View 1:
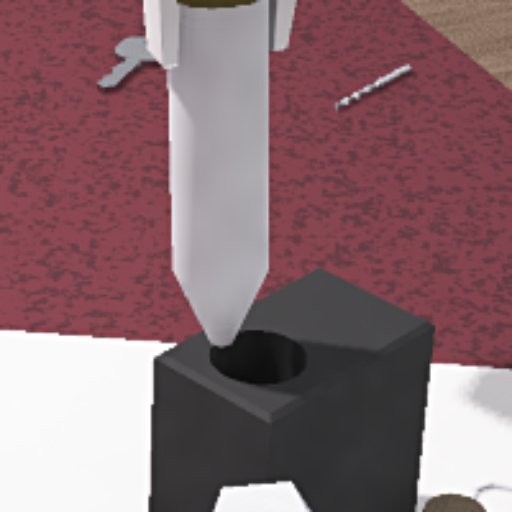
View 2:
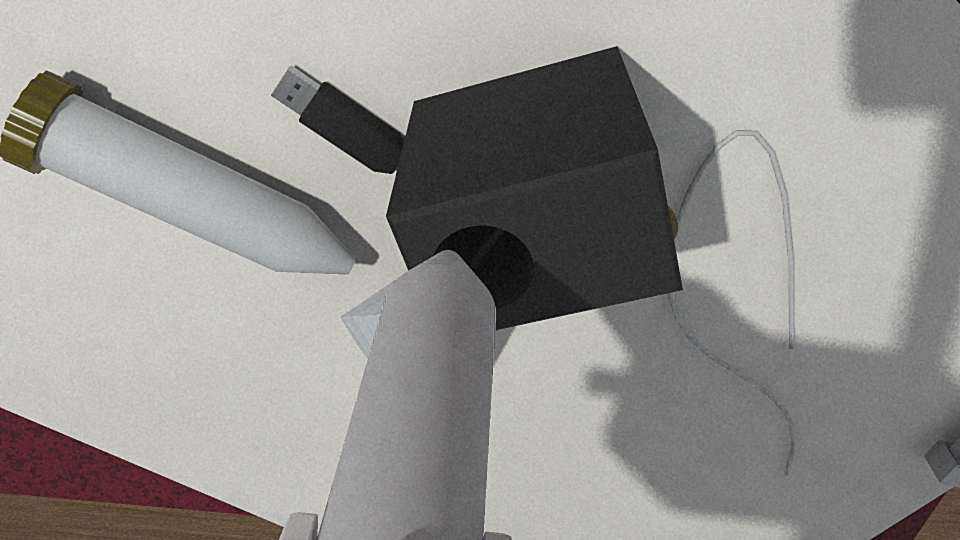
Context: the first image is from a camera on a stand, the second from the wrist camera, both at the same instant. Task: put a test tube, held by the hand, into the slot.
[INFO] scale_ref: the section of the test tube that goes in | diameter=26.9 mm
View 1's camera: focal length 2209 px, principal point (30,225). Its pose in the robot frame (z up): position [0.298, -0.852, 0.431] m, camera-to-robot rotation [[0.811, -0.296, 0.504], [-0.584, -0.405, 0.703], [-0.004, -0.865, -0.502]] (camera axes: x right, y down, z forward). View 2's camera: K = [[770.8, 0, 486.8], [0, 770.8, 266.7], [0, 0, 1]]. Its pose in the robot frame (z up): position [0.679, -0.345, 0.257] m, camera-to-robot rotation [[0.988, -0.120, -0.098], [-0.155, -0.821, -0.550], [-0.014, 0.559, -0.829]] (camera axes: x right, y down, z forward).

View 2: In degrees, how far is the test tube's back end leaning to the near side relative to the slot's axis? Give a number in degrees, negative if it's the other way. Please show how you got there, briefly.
If it were straight, the test tube would be seen about 34° from end-on
It's seen about 31° from end-on
Its back end leans 34 - 31 = 3° to the near side, so its leading end points to the far side
Answer: 3
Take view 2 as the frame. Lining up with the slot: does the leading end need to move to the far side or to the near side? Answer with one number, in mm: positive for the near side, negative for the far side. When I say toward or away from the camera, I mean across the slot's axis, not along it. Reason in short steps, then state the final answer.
View 2: leading end at (448,261), slot at (482,269)
View 1: leading end at (221,340), slot at (258,357)
Let g be the gap along the axis, d the offset away from view 2's camera, and s the offset to the right in view 2
s ≈ -9.3 mm
In view 2 it looks -2.0 mm out along the axis: 0.56 g + 0.83 d + 0.03 s = -2.0
In view 1 it looks 4.1 mm out along the axis: 0.84 g - 0.48 d + 0.27 s = 4.1
Solving: g = 4.8 mm, d = -5.3 mm
Answer: -5.3
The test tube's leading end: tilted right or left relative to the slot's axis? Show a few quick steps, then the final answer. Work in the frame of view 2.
Leading end at (448,261)
50 mm back along its center line: (428,382)
If it were straight, that would be at (435,391)
The difference has a component of 7.5 px left
At about 4.77 px/mm, that's 7.5 / 4.77 = 1.6 mm
Its back end leans asin(1.6 / 50) = 2° that way, so its leading end points right
Answer: Right
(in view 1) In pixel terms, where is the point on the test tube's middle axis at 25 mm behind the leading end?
(220,263)
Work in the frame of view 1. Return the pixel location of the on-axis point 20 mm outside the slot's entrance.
(261,297)
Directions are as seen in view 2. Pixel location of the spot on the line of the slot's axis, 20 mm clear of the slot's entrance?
(480,314)
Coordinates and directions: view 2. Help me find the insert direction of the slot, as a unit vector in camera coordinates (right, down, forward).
[0.01, -0.56, 0.83]
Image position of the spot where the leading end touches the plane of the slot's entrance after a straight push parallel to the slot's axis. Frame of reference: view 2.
(449,251)
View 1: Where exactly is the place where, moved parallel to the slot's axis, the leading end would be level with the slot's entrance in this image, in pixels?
(220,354)
